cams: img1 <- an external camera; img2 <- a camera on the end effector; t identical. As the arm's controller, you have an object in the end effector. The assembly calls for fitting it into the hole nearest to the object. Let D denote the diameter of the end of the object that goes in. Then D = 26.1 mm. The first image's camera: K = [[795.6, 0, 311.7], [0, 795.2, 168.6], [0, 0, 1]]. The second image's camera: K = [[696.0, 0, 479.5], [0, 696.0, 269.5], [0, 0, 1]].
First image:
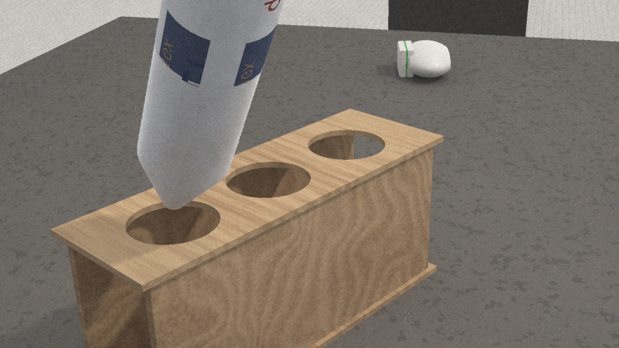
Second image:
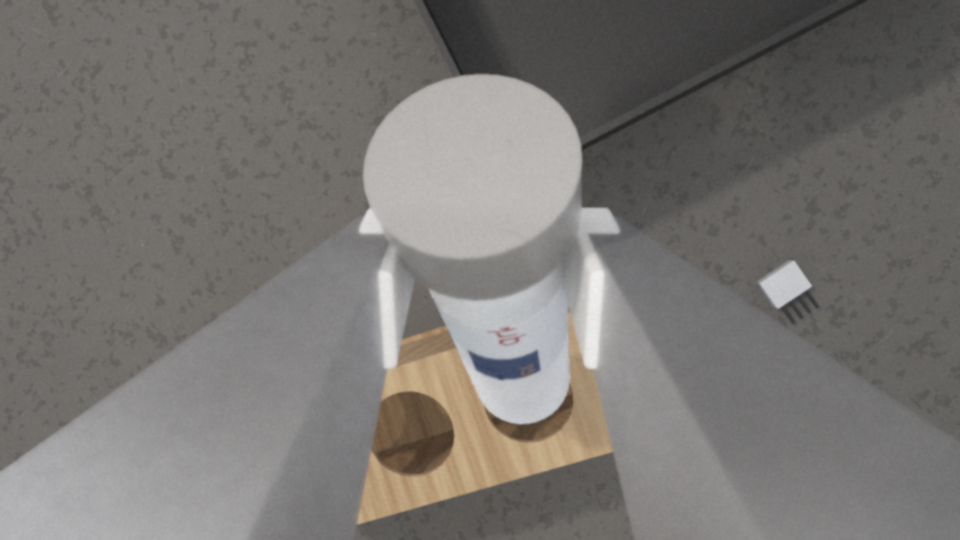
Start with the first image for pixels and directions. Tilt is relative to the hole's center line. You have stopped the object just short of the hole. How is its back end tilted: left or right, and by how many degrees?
Right, 11°
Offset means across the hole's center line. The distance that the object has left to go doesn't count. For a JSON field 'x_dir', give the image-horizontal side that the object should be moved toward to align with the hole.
left
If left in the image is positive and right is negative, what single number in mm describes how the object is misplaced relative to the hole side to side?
-0.6 mm
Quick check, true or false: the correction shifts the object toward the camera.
False
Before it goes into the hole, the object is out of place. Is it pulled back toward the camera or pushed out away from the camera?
Pulled back
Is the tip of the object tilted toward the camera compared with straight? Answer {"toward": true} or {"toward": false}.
{"toward": false}
